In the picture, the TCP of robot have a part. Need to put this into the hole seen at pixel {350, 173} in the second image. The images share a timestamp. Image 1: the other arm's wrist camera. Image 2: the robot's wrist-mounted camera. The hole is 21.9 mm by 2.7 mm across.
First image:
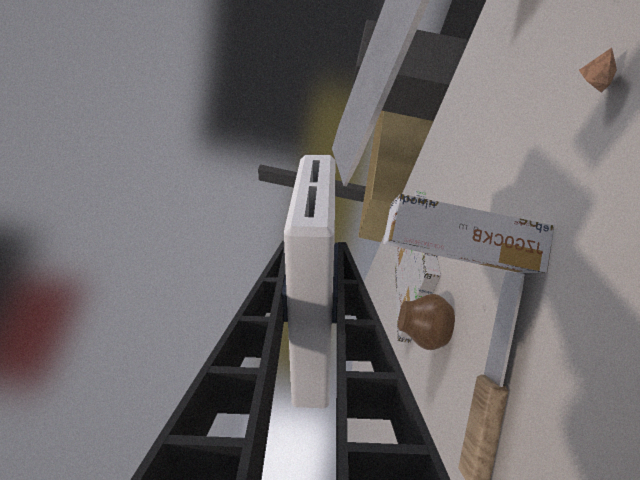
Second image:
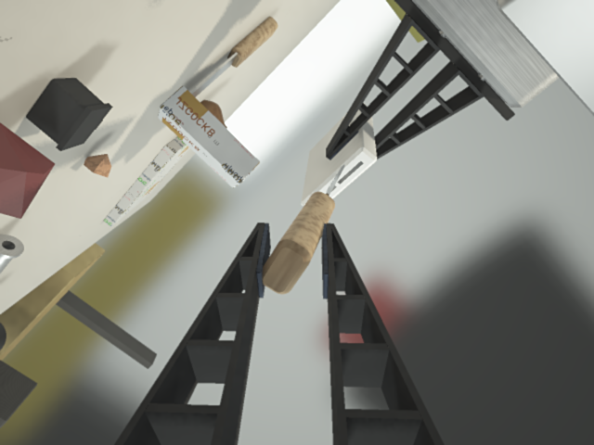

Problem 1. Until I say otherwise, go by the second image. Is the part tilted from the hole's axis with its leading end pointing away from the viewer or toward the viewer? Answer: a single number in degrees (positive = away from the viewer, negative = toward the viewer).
19
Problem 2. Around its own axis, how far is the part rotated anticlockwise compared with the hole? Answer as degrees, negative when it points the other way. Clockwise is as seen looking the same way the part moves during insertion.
12
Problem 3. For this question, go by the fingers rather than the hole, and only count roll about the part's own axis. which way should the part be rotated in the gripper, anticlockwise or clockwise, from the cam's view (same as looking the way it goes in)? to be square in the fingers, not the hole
anticlockwise
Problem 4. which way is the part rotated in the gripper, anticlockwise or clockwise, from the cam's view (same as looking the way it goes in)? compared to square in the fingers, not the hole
clockwise
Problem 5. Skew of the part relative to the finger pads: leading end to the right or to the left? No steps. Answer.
Right
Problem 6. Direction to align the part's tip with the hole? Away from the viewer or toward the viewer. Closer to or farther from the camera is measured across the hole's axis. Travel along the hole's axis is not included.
Away
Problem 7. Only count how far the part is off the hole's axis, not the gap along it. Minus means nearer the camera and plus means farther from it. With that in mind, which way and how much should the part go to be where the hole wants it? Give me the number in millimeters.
+2.2 mm
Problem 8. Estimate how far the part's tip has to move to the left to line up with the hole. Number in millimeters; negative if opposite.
-8.9
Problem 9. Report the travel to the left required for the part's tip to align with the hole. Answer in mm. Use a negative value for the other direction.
-8.9
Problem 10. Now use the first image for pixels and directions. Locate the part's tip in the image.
(338, 166)
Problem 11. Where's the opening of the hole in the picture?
(311, 200)
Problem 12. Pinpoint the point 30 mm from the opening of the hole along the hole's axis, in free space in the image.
(310, 97)
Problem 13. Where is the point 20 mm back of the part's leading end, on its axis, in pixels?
(363, 104)
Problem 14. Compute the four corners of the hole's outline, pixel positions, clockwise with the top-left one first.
(309, 185), (317, 185), (313, 217), (304, 217)
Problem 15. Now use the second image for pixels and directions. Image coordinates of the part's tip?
(335, 178)
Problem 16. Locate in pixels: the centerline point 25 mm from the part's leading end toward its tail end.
(329, 189)
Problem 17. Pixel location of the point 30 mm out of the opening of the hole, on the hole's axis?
(350, 201)
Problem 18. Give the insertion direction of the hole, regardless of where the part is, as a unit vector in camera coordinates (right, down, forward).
[0.11, -0.65, 0.76]
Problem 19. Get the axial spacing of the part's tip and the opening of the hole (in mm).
9.4
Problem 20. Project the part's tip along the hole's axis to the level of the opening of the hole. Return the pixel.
(336, 170)
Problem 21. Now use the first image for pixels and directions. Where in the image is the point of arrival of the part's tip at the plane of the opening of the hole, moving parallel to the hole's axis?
(337, 194)
